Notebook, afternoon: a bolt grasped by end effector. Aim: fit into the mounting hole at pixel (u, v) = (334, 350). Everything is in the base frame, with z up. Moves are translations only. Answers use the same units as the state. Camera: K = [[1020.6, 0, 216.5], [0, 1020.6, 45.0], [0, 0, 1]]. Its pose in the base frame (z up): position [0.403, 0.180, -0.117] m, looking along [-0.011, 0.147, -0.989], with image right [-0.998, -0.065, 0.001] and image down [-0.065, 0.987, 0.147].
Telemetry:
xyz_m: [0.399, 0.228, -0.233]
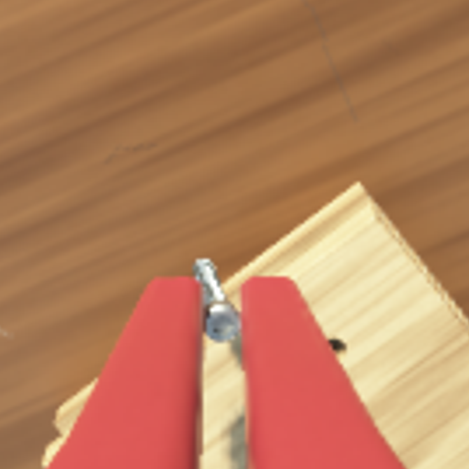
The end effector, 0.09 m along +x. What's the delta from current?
[0.090, 0.000, 0.000]
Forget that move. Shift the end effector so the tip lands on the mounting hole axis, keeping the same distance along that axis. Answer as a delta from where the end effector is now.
[-0.019, 0.012, 0.000]
